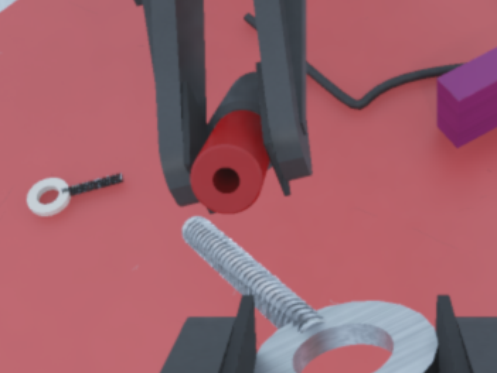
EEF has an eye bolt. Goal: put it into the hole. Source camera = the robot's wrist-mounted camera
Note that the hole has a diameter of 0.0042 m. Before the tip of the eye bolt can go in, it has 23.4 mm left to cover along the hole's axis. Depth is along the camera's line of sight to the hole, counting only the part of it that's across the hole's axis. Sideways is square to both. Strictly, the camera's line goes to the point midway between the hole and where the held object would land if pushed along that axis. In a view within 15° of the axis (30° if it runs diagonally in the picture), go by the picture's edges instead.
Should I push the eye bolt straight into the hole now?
No. Swing the eye bolt's back end 25.7° left and 12.9° away from the camera, pivoting on its leading end. Shift the eye bolt 1 mm right. Then guide it straight in.
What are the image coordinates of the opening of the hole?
(226, 180)
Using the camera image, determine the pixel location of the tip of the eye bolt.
(195, 230)
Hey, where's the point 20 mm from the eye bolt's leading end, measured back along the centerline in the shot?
(258, 285)
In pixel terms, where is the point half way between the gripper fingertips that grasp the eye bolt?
(344, 358)
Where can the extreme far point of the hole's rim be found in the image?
(220, 192)
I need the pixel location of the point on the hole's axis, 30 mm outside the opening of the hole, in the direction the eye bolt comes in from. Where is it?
(195, 250)
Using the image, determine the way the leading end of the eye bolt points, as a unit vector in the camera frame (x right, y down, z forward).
[-0.42, -0.35, 0.84]
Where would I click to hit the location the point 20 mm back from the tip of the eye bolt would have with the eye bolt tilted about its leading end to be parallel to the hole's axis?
(166, 292)
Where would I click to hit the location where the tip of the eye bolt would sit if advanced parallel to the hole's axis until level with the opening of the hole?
(219, 178)
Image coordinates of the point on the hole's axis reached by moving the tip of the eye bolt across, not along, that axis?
(203, 232)
